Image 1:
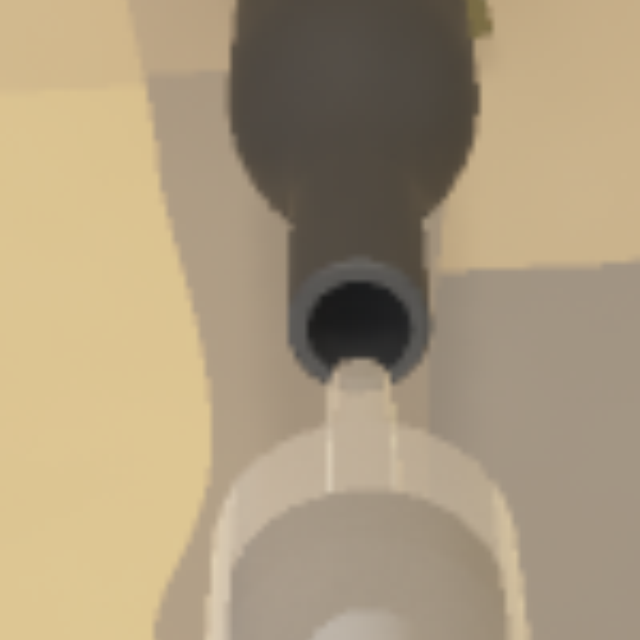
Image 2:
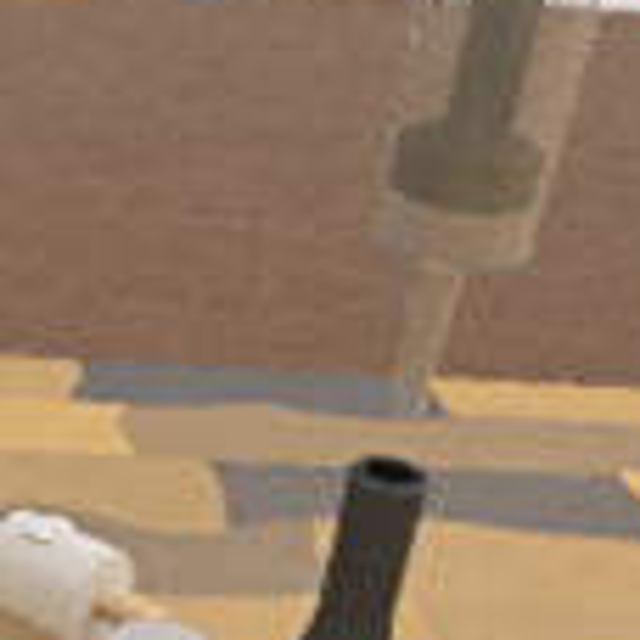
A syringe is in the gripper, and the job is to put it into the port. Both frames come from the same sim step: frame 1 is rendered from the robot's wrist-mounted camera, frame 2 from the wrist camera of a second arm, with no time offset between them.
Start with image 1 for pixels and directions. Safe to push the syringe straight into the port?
Yes. It's lined up and straight, so guide it straight in.
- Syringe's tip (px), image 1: [360, 384]
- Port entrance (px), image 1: [359, 329]
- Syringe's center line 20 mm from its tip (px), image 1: [363, 519]
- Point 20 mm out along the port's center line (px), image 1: [362, 453]
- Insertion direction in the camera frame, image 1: [-0.02, -0.65, 0.76]
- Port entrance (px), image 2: [390, 472]
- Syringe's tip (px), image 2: [405, 413]
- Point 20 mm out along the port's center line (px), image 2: [422, 342]
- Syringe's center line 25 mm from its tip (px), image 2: [448, 240]
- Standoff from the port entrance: 9 mm
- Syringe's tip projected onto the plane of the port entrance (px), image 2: [390, 472]
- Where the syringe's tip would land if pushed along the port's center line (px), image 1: [359, 329]
